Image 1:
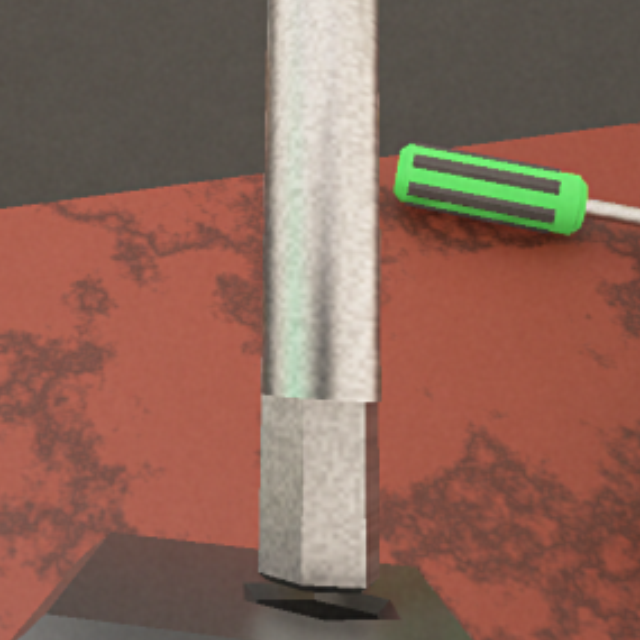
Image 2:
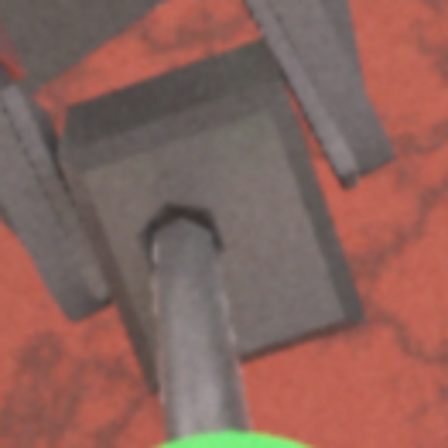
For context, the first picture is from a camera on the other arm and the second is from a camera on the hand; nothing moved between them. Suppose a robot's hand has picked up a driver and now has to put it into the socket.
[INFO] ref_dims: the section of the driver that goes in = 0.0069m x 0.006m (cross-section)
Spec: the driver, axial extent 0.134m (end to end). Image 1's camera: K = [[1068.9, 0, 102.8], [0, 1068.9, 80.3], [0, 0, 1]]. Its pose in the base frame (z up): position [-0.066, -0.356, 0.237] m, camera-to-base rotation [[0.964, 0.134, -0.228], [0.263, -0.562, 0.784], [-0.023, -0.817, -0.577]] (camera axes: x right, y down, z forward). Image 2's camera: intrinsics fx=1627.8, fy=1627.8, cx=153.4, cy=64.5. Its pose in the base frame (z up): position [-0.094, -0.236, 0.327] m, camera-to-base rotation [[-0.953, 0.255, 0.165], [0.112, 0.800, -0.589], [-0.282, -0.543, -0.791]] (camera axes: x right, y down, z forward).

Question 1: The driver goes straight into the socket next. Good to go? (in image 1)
No. Twist the driver 19° anticlockwise, as seen from its back end. Then guide it straight in.
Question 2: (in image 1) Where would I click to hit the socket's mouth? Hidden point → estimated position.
x=318, y=599
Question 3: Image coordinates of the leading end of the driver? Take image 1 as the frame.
x=319, y=582
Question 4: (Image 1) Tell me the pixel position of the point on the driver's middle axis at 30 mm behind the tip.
x=321, y=67
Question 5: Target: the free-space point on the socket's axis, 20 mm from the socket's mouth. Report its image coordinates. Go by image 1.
x=331, y=239
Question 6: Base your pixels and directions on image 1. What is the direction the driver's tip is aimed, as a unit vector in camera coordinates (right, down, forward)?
[-0.05, 0.97, -0.24]
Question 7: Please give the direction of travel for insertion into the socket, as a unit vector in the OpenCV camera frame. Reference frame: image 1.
[-0.09, 0.97, -0.24]
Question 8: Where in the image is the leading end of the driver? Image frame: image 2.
x=182, y=247
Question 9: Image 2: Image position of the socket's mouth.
x=181, y=242
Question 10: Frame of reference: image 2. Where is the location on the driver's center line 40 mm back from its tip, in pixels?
x=204, y=405
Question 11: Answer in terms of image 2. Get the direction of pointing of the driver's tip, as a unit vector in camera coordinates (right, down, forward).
[-0.03, -0.21, 0.98]
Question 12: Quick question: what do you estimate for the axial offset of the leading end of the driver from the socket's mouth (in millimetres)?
0.8 mm
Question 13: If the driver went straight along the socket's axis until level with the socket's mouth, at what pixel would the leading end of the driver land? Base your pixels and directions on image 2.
x=182, y=244
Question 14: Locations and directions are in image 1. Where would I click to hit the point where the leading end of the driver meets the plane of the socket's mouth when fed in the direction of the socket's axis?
x=318, y=598
